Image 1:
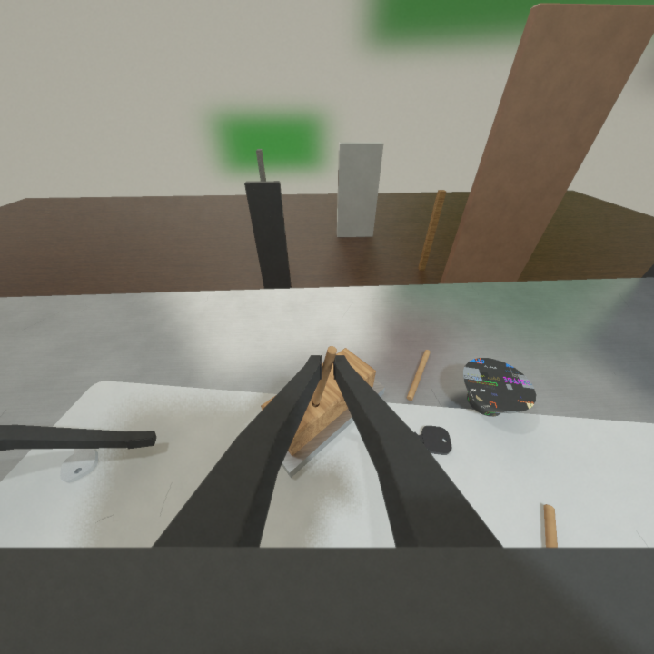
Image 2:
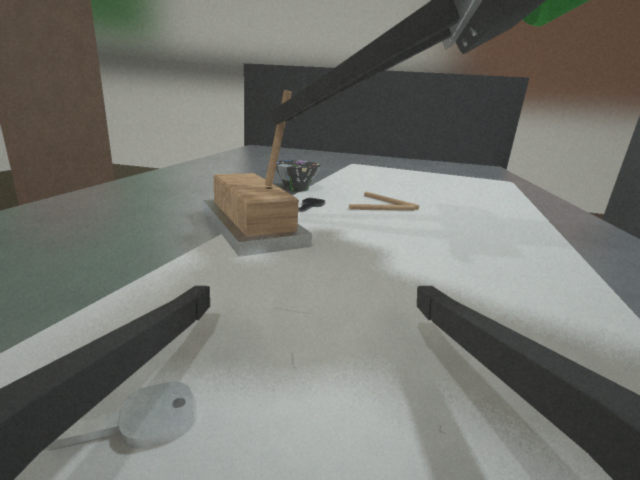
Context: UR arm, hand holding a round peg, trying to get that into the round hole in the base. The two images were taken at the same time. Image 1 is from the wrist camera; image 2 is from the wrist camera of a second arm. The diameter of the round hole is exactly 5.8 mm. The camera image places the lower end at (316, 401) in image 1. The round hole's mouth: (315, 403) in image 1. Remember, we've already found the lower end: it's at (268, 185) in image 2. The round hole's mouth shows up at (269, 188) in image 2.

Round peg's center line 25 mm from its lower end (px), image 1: (321, 384)
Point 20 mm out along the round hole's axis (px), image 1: (314, 387)
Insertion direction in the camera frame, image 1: [0.00, 0.76, 0.65]
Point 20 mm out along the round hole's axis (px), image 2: (269, 159)
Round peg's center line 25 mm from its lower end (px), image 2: (275, 150)
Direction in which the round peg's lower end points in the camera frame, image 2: [-0.23, 0.95, 0.22]
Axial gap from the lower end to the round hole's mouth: 0.17 cm
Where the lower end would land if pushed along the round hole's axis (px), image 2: (268, 187)
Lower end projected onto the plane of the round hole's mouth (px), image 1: (316, 402)

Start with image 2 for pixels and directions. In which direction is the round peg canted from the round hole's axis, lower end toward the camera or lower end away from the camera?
Toward

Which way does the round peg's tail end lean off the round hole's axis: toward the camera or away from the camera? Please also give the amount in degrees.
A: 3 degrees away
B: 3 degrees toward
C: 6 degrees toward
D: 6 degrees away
D

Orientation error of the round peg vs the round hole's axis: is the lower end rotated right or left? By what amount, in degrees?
Left, 11 degrees

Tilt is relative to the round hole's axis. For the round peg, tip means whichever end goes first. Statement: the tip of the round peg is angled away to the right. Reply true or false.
false

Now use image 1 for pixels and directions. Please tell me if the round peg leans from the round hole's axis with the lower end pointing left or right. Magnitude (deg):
Left, 9 degrees

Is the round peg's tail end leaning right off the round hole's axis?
Yes
